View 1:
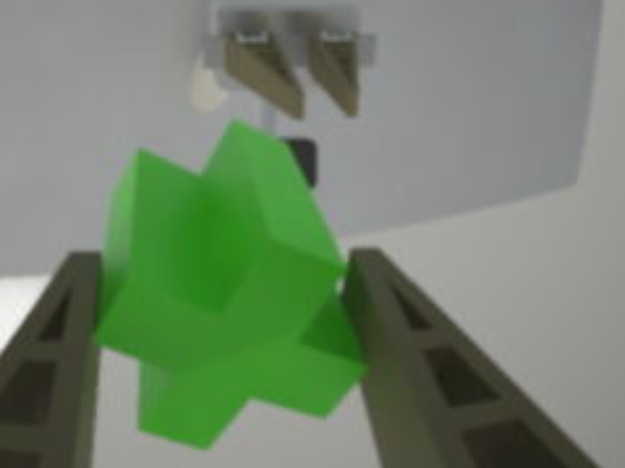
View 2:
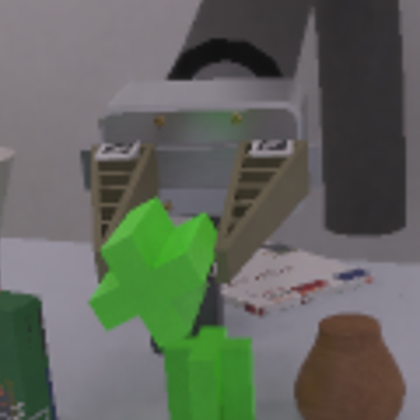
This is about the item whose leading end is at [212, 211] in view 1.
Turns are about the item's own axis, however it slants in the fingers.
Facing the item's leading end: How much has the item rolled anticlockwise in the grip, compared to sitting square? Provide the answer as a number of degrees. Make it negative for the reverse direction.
+26.2
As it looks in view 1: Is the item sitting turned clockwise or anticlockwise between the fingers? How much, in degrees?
clockwise, 26.2°
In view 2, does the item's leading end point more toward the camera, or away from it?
toward
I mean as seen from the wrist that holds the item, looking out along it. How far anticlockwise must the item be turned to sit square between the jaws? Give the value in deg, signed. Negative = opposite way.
+26.2
